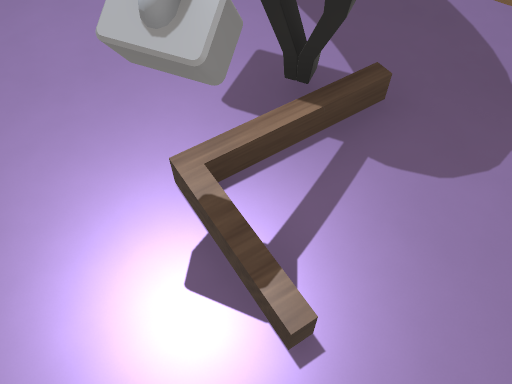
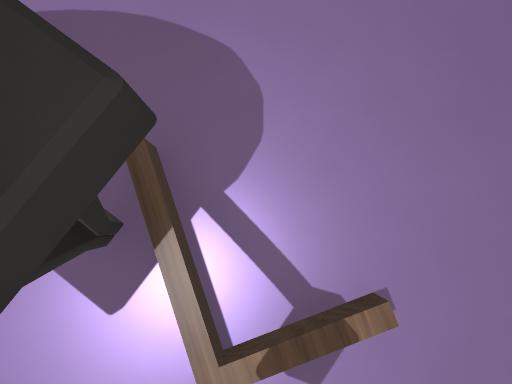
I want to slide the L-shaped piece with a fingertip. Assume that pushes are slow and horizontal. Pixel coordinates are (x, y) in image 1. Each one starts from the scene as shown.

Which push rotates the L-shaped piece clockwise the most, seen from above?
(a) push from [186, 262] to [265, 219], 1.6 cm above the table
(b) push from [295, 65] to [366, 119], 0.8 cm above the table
(b)

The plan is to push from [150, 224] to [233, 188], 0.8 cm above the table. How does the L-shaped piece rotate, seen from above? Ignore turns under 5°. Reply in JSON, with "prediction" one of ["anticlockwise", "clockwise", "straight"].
{"prediction": "straight"}

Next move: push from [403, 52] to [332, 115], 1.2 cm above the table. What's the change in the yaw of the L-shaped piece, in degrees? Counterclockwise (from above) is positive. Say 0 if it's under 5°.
0

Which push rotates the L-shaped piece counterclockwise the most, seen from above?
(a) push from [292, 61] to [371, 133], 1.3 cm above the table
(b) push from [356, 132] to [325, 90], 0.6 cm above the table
(b)

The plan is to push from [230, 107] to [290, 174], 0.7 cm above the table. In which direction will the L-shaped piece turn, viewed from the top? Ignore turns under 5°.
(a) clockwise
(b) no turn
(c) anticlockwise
a

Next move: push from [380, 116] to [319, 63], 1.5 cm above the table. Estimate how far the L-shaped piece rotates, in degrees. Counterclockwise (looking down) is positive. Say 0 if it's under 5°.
24
